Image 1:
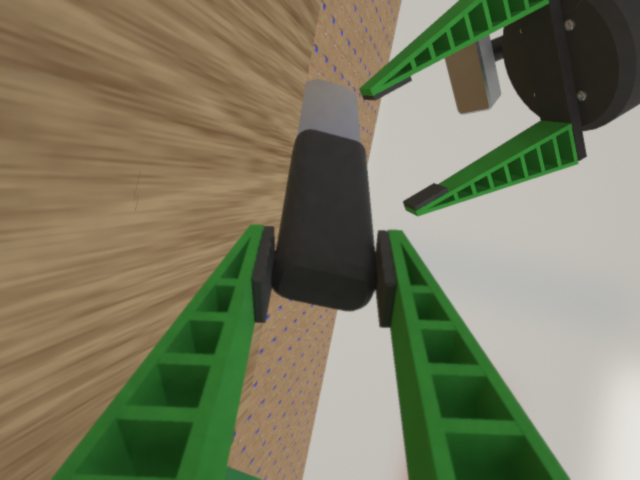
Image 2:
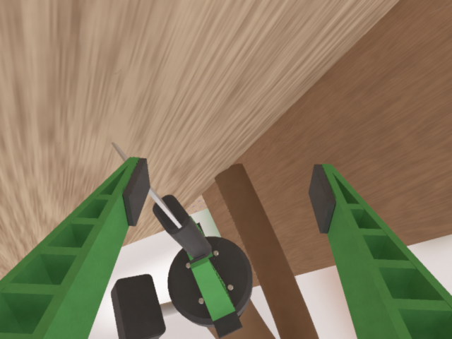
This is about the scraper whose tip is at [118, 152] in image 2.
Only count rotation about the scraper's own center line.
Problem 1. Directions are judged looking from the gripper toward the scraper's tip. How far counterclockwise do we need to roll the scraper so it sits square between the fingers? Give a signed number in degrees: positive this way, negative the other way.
13.8
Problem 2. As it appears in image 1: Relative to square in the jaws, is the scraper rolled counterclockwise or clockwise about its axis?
clockwise
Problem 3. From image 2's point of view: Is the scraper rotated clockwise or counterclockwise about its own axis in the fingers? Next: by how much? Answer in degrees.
counterclockwise, 13.8 deg
